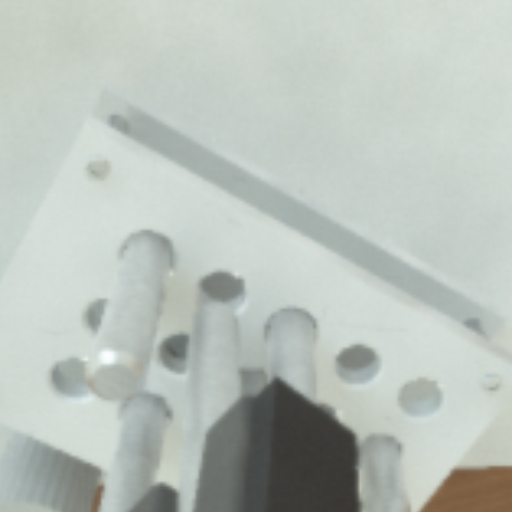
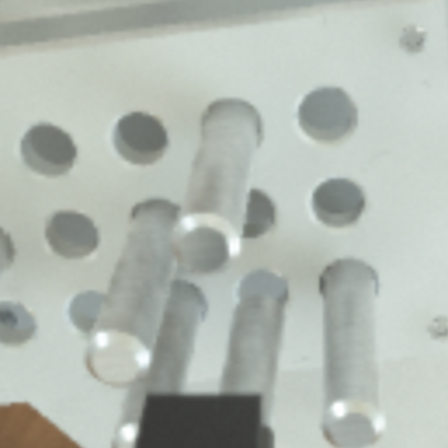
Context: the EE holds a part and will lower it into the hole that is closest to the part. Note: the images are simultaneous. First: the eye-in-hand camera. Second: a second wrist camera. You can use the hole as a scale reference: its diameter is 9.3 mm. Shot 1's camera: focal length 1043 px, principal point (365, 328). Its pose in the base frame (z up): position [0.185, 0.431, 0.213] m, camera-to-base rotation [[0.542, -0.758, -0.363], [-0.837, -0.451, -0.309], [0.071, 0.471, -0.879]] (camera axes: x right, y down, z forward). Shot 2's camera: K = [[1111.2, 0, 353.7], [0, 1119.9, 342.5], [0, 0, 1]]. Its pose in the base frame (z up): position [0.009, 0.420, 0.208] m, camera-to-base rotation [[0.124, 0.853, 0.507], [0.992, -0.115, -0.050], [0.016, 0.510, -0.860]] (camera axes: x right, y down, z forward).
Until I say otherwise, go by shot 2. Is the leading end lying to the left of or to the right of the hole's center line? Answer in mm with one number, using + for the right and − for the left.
-0.2

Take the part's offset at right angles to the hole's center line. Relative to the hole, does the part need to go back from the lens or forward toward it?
Back from the lens, 1.4 mm.

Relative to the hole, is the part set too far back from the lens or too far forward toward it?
Too far forward toward the lens, 1.4 mm.

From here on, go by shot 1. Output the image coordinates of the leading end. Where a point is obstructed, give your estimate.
(214, 322)

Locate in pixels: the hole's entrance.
(221, 295)

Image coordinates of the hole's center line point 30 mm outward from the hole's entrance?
(212, 375)

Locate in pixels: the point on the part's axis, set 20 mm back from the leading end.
(213, 376)

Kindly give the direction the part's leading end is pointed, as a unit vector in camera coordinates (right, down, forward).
[-0.12, -0.46, 0.88]

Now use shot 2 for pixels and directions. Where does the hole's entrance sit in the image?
(263, 295)

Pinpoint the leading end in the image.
(260, 313)

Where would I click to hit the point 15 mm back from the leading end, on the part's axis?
(252, 362)

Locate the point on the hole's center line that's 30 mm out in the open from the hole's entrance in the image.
(252, 386)

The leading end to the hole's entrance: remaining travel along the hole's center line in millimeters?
9.2 mm

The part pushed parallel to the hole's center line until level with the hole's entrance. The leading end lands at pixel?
(263, 288)

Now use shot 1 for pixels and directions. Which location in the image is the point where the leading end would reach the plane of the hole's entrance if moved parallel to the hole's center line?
(217, 300)

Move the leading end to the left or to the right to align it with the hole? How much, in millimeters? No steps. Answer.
right, 0.7 mm
